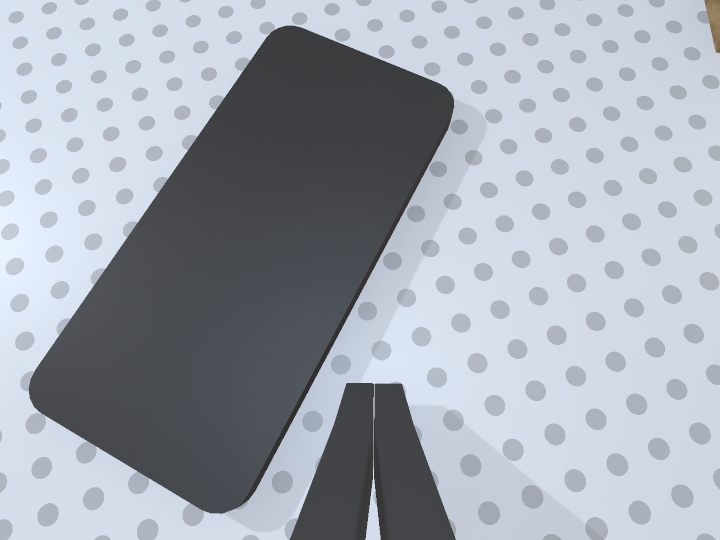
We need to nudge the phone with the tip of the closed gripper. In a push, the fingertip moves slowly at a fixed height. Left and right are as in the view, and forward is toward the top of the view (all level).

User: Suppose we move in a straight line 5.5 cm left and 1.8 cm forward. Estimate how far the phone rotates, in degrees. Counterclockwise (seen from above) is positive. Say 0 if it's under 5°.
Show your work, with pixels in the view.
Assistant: The push goes from (373, 408) to (205, 351).
In the view, it goes mostly left.
The center of mass is at (261, 237).
The push's line passes below the center of mass.
Pushing left, below the center of mass, turns it clockwise.
Answer: -25

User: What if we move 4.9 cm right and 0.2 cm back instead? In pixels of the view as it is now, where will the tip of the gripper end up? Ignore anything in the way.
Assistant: (532, 413)
